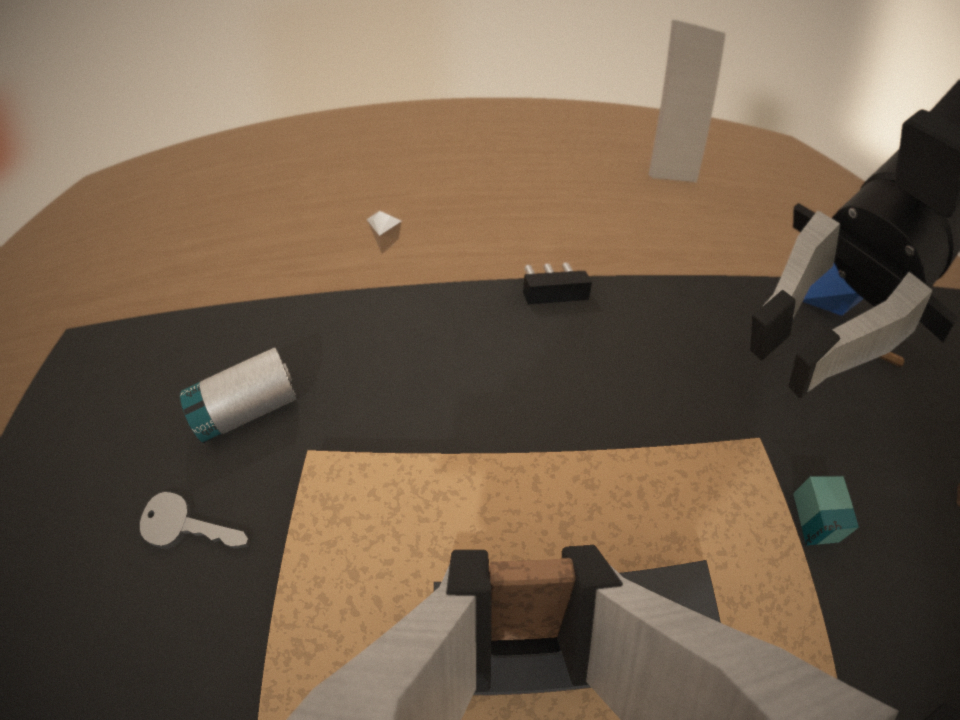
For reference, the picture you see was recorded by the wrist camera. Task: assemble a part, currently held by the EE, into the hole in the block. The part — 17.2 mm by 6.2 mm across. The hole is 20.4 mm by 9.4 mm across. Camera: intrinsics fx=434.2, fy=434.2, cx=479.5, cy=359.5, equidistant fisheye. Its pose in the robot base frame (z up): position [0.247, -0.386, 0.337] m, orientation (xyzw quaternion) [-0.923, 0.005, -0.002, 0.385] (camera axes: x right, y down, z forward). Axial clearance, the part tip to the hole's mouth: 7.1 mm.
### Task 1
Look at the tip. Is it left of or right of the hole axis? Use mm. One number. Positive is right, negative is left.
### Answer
-1
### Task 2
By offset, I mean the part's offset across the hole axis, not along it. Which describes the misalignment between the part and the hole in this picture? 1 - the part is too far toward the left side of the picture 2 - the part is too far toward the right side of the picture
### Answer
1
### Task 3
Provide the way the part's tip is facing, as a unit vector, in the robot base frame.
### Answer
[-0.01, -0.29, -0.96]
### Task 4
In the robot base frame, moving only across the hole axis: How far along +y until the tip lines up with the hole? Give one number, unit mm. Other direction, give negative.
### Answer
-1
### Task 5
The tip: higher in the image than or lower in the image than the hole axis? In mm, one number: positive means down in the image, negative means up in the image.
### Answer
-1
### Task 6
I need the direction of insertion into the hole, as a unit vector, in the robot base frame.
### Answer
[0.00, 0.00, -1.00]
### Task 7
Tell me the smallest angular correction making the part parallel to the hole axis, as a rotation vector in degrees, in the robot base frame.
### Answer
[17, 0, 0]
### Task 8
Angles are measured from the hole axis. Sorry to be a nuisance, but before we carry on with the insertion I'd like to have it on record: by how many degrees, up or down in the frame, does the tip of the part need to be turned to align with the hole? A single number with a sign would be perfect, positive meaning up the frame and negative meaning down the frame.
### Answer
+17°
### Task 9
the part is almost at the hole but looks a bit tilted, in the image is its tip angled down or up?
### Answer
its tip is angled down.
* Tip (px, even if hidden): (522, 629)
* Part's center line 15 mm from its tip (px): (527, 601)
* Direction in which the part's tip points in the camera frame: [0.00, 0.88, 0.47]
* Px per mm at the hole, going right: 3.8
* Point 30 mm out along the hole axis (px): (539, 616)
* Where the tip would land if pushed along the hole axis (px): (520, 634)
